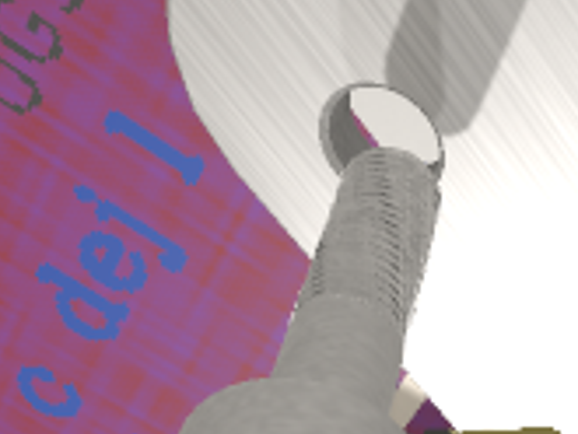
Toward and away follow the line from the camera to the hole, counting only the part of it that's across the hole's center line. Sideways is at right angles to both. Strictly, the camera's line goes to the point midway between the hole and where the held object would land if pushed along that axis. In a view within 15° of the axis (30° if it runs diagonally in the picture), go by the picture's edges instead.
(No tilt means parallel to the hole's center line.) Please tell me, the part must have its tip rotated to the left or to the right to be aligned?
To the right.
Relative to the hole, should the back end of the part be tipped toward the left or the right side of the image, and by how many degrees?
Toward the left side, 7 degrees
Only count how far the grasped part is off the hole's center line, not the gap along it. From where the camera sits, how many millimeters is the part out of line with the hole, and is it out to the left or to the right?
3 mm, to the right
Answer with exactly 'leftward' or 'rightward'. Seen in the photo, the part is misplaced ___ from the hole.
rightward
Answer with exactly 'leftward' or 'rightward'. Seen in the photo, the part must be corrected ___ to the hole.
leftward
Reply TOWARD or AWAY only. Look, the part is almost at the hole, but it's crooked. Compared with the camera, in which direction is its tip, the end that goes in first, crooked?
AWAY
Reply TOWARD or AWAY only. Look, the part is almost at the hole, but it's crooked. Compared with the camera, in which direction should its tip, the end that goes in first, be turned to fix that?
TOWARD
